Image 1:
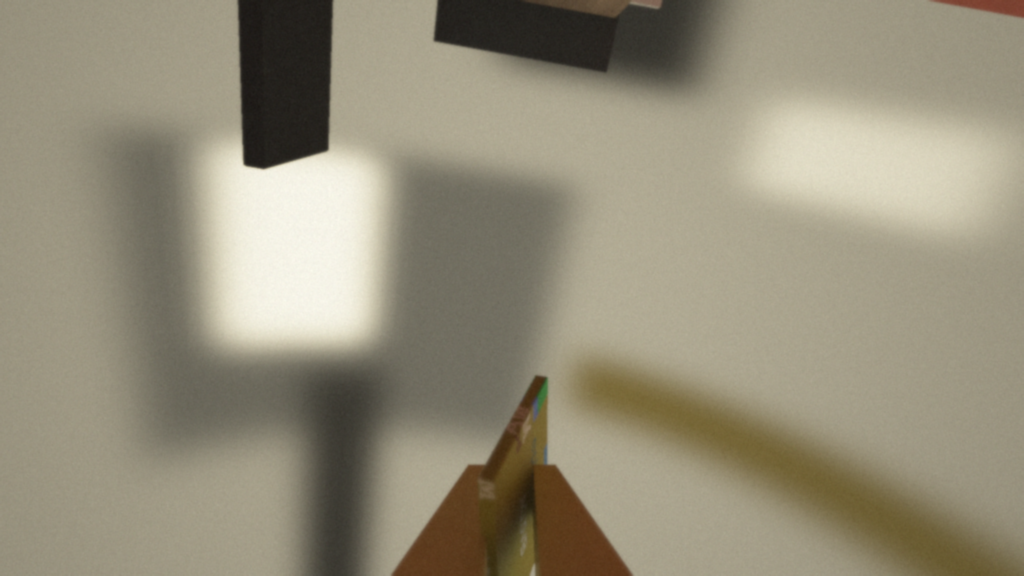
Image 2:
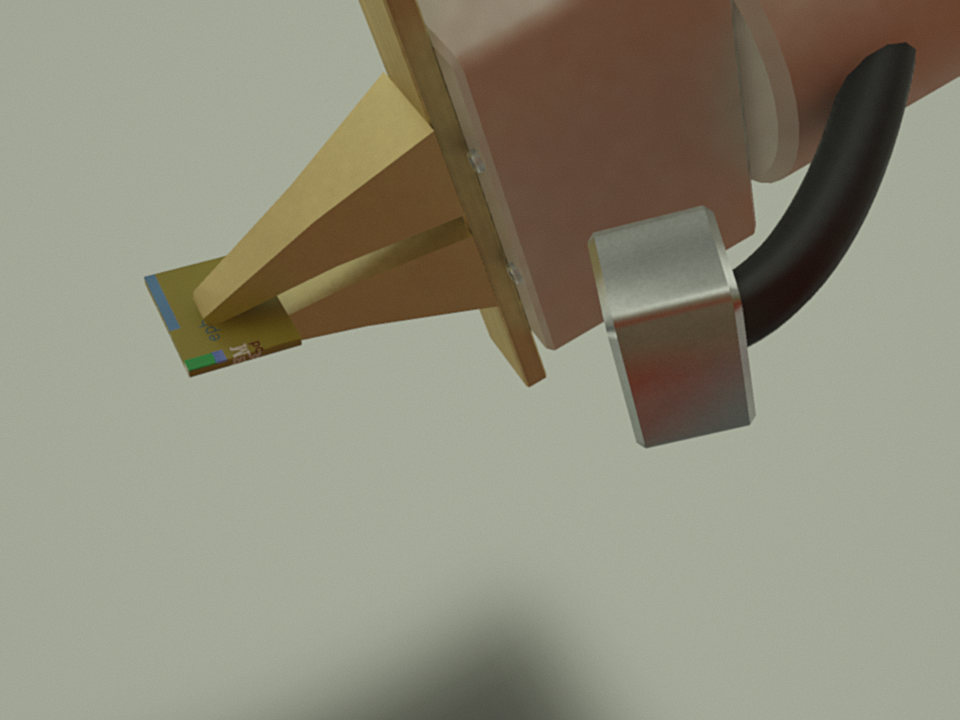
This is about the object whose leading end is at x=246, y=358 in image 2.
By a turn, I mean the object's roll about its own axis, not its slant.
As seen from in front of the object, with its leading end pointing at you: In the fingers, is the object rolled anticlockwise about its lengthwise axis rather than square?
No
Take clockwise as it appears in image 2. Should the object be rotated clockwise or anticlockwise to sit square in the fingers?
Anticlockwise
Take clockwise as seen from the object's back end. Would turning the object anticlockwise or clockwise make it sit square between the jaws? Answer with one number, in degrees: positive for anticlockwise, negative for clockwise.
-19
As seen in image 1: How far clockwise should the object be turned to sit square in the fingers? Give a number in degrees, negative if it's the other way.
-19
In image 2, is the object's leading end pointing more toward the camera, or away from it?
Toward
